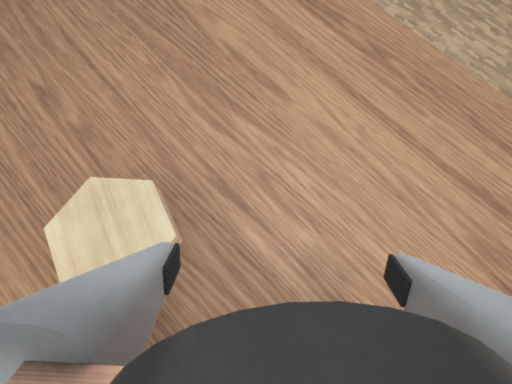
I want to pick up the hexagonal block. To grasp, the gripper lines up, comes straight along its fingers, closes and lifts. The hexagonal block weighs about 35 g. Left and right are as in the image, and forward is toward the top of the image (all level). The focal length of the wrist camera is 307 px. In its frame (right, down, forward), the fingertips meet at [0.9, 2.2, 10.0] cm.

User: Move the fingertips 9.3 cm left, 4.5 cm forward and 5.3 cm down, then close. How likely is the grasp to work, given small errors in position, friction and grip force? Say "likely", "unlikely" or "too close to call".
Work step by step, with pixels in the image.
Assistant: Open fingertips: [32, 183] and [159, 189]
Their height above the table: 3.1 cm
Way in: clear.
Between the pads: nothing. They close 1.4 cm short of it.
Answer: unlikely
